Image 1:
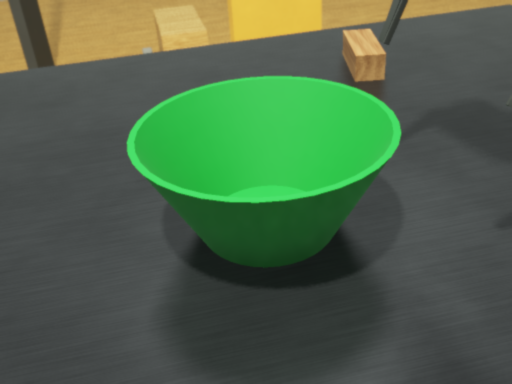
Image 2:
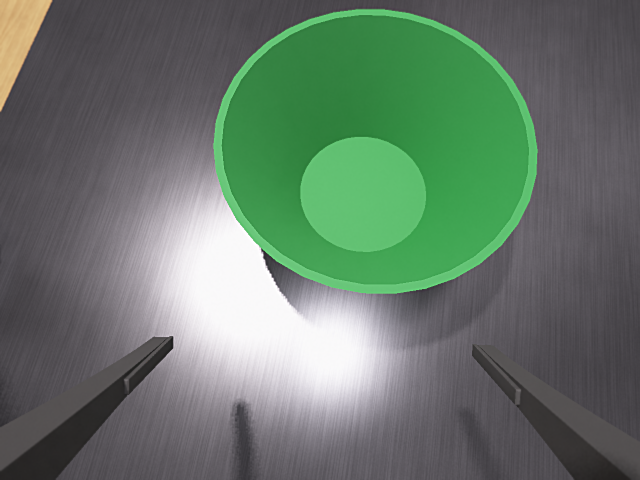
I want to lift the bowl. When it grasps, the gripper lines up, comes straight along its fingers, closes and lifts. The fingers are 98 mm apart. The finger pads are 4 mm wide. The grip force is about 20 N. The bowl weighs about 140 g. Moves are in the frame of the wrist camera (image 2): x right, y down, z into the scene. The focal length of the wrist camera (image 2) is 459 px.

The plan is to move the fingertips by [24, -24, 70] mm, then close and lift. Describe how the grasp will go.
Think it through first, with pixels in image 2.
Open fingertips: [269, 260] and [473, 265]
Their height above the table: 22 mm
Way in: clear.
The fingers overlap it by 45 mm from their tips.
They meet a corner or a slope.
That's too steep for friction to hold.
Answer: It slips out as the fingers close.
